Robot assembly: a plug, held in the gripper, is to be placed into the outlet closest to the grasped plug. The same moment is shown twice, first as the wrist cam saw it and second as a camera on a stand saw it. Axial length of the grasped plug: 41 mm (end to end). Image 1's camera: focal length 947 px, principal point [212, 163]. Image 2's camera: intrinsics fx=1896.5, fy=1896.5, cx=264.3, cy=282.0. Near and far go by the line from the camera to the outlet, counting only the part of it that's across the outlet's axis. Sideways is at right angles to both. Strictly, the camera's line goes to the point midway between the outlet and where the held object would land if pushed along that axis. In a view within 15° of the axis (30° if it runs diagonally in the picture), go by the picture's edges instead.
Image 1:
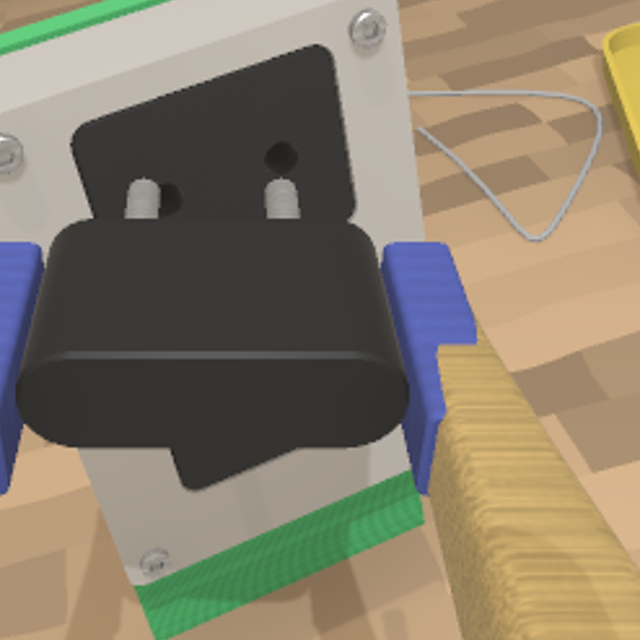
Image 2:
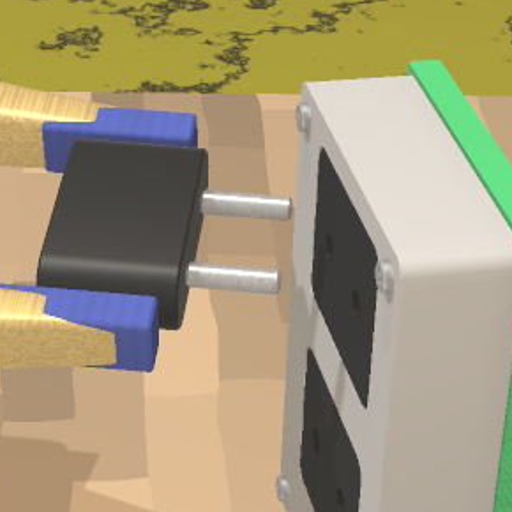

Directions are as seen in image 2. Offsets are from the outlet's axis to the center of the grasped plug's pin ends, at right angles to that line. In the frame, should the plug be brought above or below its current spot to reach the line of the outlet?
Below
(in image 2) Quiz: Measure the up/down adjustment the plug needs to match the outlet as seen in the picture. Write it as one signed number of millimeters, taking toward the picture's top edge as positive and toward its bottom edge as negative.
-6.3 mm
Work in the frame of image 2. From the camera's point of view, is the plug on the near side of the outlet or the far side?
The far side.
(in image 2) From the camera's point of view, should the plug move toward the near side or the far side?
Toward the near side.
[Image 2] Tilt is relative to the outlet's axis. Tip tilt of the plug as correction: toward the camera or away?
As correction, the tip should be tilted 16° away from the camera.
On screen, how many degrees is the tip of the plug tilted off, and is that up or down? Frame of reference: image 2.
10°, down
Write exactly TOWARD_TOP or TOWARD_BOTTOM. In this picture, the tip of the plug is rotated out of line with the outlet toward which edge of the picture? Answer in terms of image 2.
TOWARD_BOTTOM
